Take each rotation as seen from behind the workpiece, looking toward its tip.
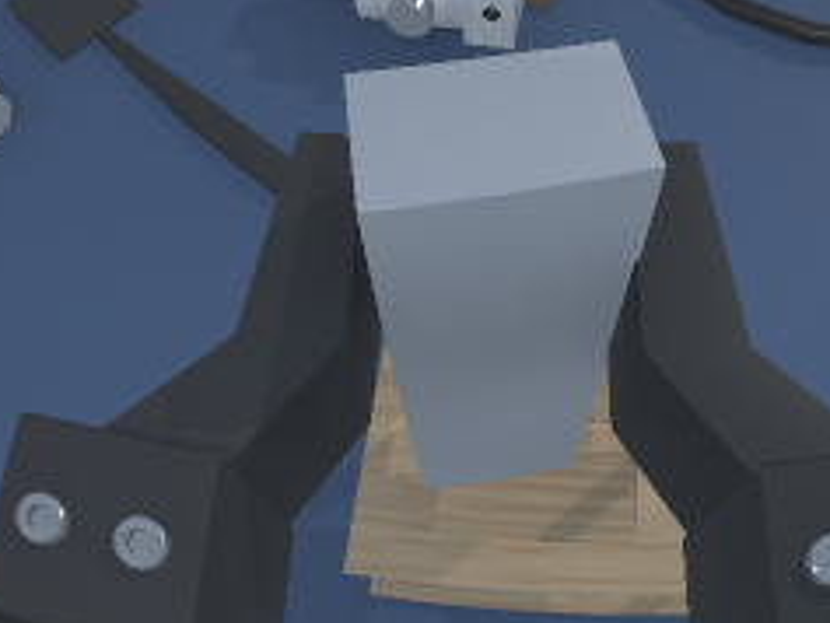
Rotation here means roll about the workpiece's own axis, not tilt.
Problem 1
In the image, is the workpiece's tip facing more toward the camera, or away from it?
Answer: Away

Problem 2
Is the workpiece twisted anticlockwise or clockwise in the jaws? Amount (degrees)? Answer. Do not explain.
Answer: 12° anticlockwise

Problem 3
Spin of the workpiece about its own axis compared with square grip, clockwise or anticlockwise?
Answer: Anticlockwise
